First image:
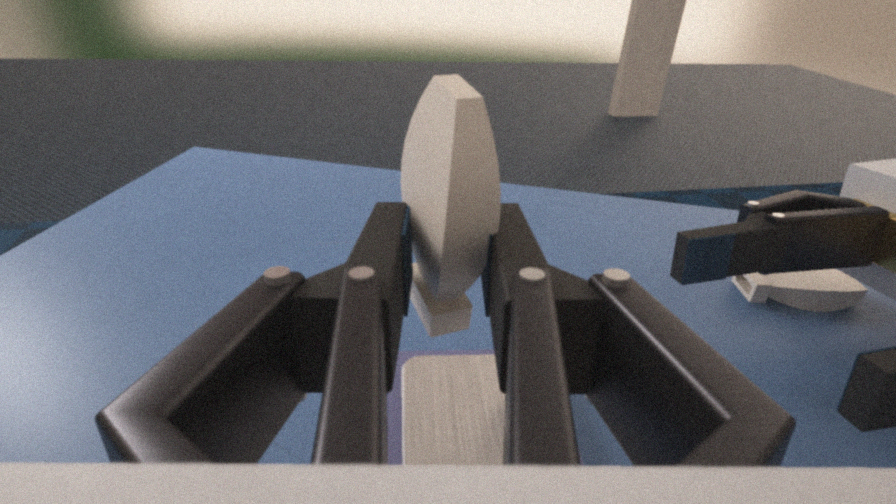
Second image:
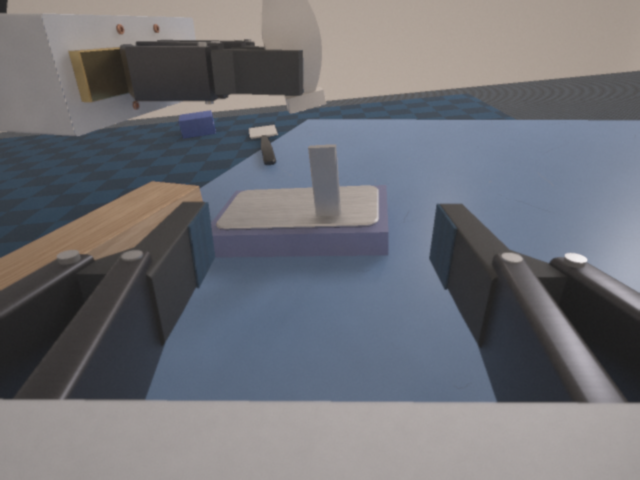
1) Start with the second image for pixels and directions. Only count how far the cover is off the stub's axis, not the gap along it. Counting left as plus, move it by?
-6.1 mm
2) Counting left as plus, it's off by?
6.1 mm
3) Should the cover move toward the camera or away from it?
toward
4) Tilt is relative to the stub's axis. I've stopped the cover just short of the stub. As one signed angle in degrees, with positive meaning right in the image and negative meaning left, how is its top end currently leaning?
-7°
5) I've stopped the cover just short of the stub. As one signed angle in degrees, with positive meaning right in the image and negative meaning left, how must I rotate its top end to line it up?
7°
